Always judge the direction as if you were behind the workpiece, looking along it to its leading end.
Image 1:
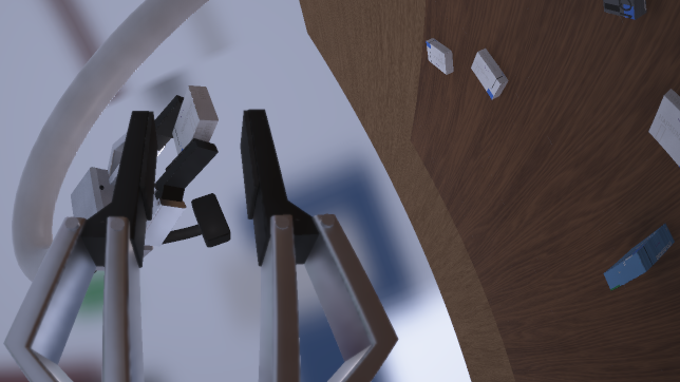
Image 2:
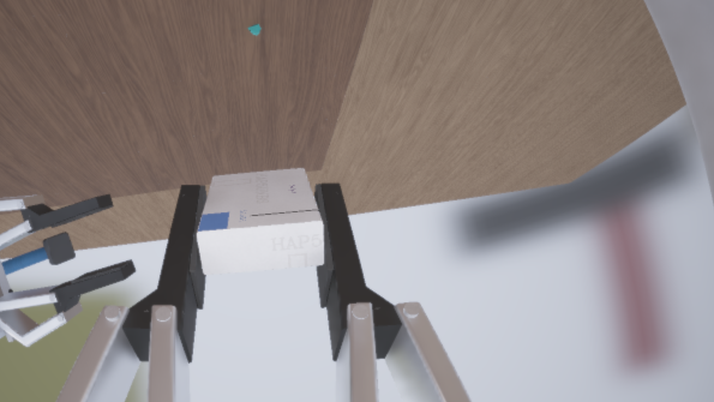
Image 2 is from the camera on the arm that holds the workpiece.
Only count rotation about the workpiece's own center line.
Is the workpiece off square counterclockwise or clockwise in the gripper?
counterclockwise

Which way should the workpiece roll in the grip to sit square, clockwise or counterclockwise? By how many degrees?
clockwise, 5°
